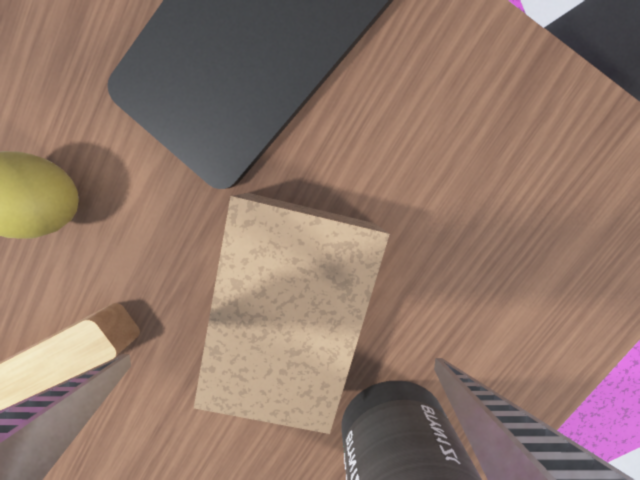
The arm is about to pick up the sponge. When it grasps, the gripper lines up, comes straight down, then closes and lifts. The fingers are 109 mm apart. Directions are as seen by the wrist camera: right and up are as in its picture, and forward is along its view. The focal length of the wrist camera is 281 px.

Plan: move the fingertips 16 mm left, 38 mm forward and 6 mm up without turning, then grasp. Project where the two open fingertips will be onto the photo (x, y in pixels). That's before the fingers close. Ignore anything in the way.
(149, 315) and (371, 319)

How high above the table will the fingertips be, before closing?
15 mm

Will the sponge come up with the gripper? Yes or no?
Yes
